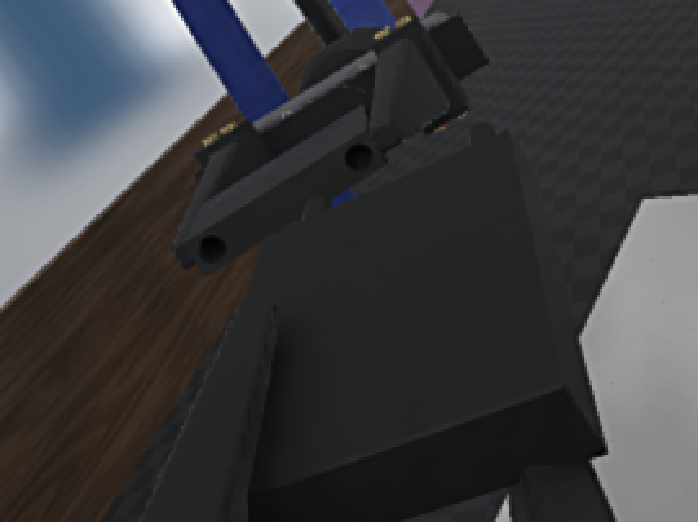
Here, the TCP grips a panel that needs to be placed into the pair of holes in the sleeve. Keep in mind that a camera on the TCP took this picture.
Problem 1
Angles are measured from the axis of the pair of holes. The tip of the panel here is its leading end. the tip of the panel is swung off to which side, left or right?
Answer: right
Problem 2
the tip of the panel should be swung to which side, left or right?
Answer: left
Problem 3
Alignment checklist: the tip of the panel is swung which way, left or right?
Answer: right
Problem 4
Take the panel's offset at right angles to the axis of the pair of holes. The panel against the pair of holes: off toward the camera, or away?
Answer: toward the camera
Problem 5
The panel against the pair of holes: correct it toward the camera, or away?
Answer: away
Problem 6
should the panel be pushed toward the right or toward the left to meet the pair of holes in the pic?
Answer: toward the left
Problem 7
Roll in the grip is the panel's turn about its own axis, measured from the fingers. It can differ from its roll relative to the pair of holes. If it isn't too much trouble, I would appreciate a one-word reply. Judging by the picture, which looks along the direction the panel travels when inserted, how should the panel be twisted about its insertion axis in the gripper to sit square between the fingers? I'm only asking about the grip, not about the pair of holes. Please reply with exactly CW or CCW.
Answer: CW
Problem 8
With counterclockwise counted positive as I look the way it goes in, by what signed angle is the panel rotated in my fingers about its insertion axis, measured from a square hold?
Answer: 30°
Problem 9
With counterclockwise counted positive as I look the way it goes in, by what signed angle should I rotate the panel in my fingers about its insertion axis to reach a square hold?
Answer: -30°
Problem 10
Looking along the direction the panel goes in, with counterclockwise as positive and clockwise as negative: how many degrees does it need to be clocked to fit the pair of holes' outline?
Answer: 2°
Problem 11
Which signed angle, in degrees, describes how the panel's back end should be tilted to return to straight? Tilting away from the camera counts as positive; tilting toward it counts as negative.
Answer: -14°
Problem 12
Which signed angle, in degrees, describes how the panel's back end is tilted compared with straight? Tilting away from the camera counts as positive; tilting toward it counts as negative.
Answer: +14°
